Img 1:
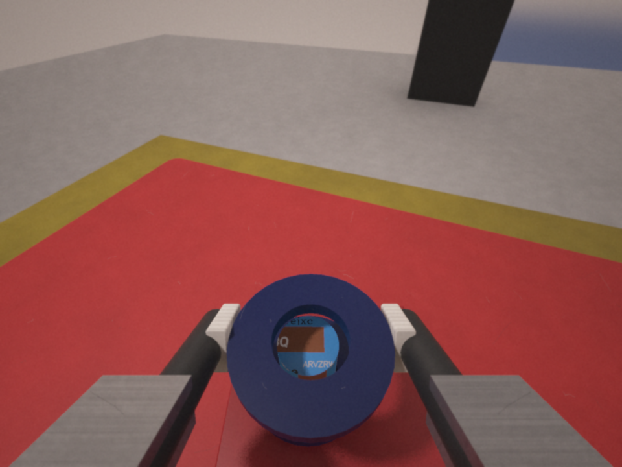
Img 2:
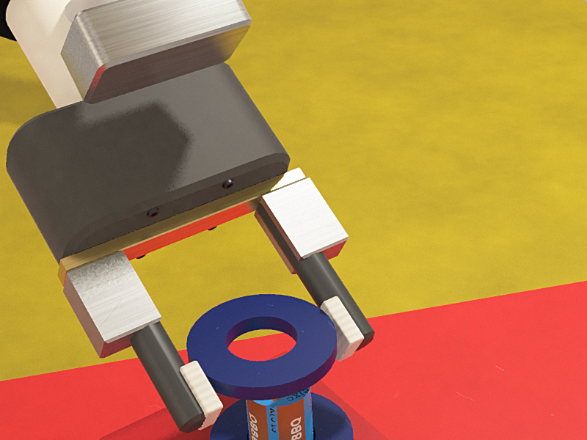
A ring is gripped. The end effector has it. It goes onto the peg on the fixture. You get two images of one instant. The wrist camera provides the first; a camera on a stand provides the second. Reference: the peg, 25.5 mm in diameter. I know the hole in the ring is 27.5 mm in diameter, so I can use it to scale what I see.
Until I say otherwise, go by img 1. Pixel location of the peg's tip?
(307, 343)
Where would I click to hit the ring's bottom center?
(310, 347)
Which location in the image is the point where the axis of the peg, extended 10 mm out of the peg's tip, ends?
(307, 331)
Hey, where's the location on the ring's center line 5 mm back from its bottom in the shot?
(310, 340)
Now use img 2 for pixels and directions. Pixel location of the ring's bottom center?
(262, 351)
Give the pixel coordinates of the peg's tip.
(277, 384)
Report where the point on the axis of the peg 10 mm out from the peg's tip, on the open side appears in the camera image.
(276, 364)
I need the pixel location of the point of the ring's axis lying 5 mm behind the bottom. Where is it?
(261, 341)
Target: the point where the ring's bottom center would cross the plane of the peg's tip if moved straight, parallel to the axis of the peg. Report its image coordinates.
(264, 376)
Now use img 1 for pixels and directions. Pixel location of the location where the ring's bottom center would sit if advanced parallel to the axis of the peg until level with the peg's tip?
(310, 361)
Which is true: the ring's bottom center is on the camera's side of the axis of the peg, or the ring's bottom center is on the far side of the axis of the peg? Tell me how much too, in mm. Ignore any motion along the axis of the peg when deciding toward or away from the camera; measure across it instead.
camera's side, 7.3 mm
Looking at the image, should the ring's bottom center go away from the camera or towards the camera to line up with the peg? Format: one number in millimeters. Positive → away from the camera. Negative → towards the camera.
7.3
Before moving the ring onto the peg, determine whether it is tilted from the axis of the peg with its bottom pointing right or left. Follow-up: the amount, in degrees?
left, 0.2 deg
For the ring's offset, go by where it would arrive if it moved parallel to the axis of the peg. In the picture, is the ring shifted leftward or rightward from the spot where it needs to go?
It's shifted rightward.
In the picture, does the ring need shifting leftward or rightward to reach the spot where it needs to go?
It needs shifting leftward.
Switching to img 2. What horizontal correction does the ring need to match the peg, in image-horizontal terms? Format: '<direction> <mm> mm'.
right 4.8 mm
